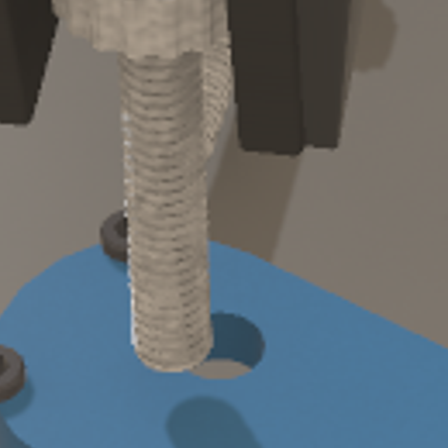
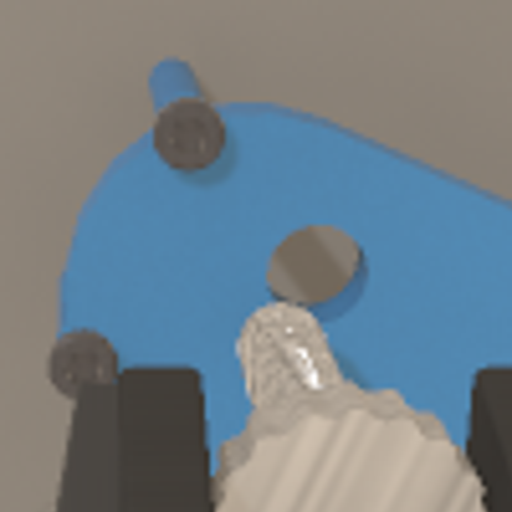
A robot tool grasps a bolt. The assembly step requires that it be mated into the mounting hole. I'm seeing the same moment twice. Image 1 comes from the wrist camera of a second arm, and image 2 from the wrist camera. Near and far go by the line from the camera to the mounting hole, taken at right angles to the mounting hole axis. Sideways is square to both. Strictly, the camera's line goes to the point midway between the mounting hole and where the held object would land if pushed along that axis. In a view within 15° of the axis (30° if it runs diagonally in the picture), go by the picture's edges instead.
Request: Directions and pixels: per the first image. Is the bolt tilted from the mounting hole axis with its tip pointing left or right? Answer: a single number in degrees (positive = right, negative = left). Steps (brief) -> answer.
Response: Tip at [172, 346]
30 mm back along its center line: [163, 124]
If it were straight, that would be at [165, 126]
The difference has a component of 2.9 px left
At about 10.7 px/mm, that's 2.9 / 10.7 = 0.3 mm
Its tail end leans asin(0.3 / 30) = 1° that way, so its tip points right
So: 1
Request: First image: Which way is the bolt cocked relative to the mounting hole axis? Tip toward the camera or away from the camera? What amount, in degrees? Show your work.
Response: If it were straight, the bolt would be seen about 43° from end-on
It's seen about 43° from end-on
Its tail end leans 43 - 43 = 0°
So: 0 degrees
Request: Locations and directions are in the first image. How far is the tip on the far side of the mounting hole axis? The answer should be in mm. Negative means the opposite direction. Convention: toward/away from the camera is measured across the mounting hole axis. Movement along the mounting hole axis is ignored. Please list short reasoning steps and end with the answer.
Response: The first image: tip at [172, 346], mounting hole at [219, 345]
The second image: tip at [280, 343], mounting hole at [317, 274]
Let g be the gap along the axis, d the offset away from the first image's camera, and s the offset to the right in the first image
s ≈ -4.8 mm
In the first image it looks 0.0 mm out along the axis: 0.68 g + 0.73 d + 0.01 s = 0.0
In the second image it looks 4.2 mm out along the axis: 0.26 g - 0.93 d + 0.25 s = 4.2
Solving: g = 4.8 mm, d = -4.5 mm
So: -4.5
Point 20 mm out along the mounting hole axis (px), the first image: [217, 206]
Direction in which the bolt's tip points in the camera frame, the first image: [0.00, 0.77, 0.64]
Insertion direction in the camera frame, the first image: [0.00, 0.76, 0.65]
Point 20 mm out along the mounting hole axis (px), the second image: [345, 330]
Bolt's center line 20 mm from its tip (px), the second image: [301, 406]
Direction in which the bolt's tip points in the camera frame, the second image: [0.00, -0.26, 0.96]
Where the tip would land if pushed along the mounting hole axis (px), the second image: [275, 329]
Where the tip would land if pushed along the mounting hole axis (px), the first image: [173, 378]
